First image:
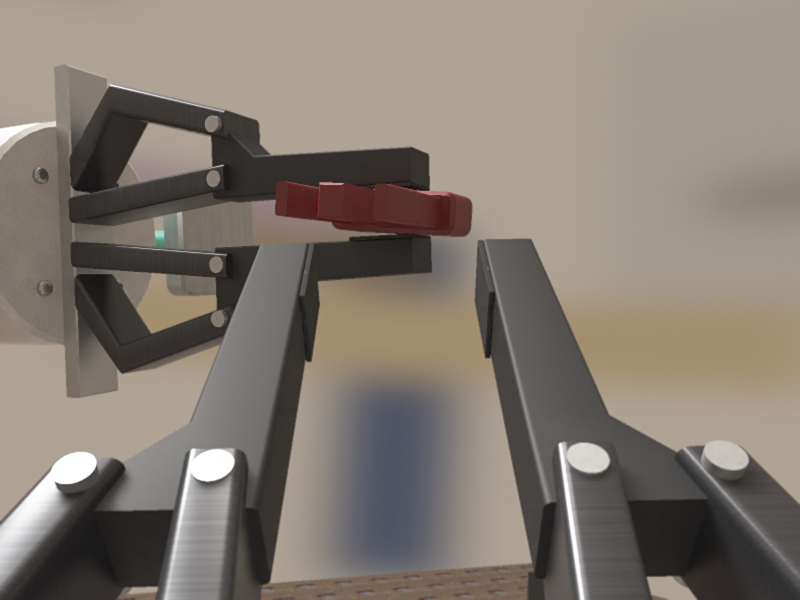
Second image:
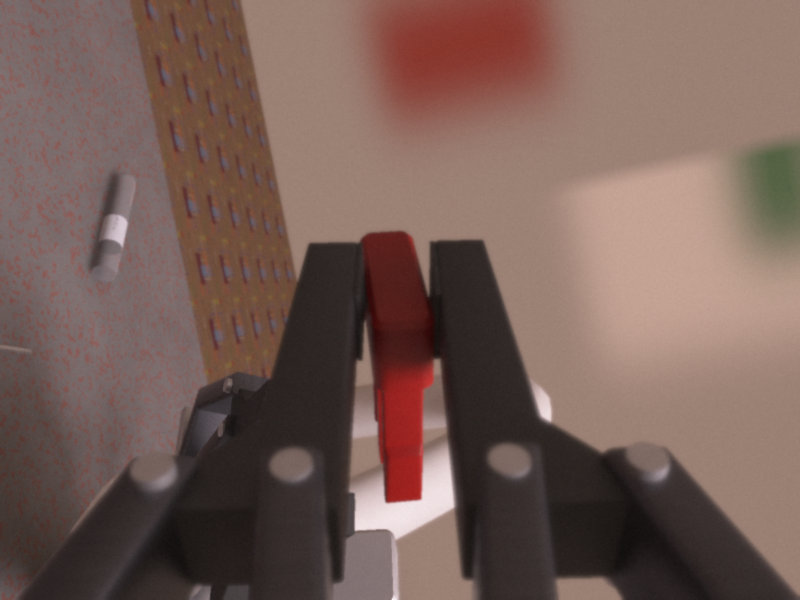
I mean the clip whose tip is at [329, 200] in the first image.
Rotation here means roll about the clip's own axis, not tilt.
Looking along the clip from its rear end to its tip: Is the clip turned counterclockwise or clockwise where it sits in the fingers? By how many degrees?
counterclockwise, 6°

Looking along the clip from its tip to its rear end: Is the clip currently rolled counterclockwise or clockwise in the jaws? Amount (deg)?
clockwise, 6°

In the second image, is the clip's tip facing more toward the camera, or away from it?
away

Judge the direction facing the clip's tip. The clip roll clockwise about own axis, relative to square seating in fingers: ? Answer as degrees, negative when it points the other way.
6

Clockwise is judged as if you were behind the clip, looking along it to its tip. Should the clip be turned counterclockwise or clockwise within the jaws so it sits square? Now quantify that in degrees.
clockwise, 6°
